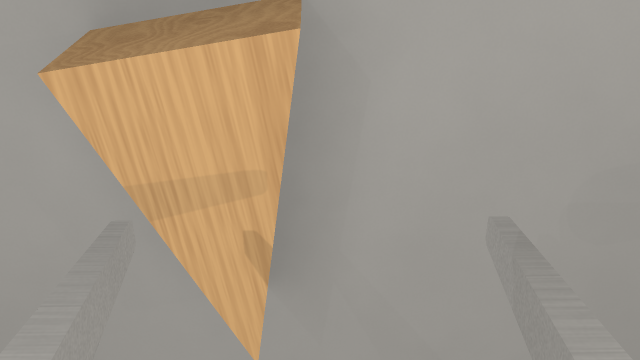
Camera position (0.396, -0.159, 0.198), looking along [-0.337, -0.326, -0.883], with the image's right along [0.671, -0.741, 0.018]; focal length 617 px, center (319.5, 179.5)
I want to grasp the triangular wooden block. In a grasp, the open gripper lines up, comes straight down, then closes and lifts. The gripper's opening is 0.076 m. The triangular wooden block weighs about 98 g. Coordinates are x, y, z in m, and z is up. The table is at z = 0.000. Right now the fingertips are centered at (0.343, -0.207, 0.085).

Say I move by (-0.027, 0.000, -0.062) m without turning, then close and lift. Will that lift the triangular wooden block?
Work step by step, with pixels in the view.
Open fingertips: (134, 180) and (372, 178)
Their height above the table: 0.023 m
Way in: clear.
The fingers overlap it by 0.021 m from their tips.
Width at the pads: 0.039 m
Once gripped, the pads press on it about 20° from head-on.
Weight: about 98 g
Center of mass: (213, 143), 0.012 m horizontally from the middle of where it's gripped
The pads can hold that.
Answer: Yes.

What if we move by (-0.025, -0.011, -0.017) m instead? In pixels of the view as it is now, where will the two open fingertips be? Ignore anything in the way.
(130, 280) and (423, 277)

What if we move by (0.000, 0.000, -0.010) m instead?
(144, 208) and (476, 204)

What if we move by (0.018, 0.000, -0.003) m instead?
(188, 167) and (549, 164)

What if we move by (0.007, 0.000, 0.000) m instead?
(152, 211) and (510, 207)

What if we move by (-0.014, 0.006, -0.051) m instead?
(133, 154) and (393, 152)

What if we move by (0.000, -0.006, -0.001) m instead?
(157, 243) and (502, 239)

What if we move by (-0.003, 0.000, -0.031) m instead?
(156, 175) and (447, 172)
